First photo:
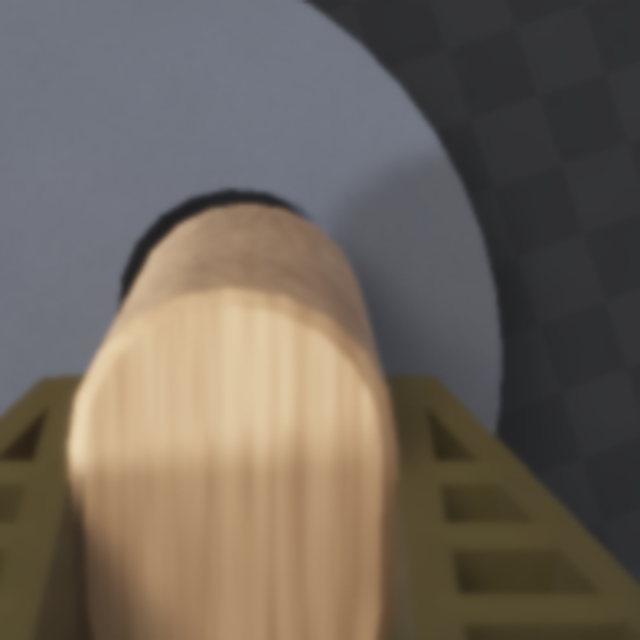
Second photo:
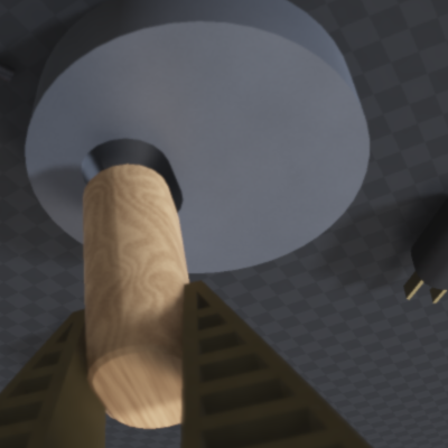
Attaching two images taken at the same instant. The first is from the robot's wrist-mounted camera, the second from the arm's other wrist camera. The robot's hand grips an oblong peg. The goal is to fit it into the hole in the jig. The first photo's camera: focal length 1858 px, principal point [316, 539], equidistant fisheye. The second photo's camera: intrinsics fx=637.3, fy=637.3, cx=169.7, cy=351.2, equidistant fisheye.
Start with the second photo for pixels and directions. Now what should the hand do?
Swing the oblong peg's rear end 5° left and 5° away from the camera, pivoting on its tip. Turn it 3° counterclockwise, as seen from its rear end. Then push it straight in.

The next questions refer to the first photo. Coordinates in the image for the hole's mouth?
[239, 360]

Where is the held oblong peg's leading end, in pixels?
[248, 372]

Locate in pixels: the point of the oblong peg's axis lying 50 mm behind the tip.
[236, 501]

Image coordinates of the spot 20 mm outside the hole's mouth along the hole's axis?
[259, 387]

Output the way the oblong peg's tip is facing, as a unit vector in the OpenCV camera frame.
[-0.02, -0.28, 0.96]

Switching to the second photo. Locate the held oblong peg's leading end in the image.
[132, 210]

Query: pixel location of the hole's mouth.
[133, 186]

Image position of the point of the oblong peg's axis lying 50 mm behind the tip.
[146, 361]

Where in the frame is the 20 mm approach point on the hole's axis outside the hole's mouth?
[130, 239]

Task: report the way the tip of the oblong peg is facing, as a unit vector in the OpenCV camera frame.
[-0.10, -0.82, 0.57]

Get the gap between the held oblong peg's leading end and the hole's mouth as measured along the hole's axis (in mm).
9.6 mm

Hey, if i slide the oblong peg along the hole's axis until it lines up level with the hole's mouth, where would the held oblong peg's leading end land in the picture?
[133, 186]

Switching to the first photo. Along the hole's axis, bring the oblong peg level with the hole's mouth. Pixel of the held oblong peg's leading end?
[239, 360]

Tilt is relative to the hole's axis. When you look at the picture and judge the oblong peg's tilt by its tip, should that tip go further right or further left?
The tip should go further left.

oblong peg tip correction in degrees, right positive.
-7
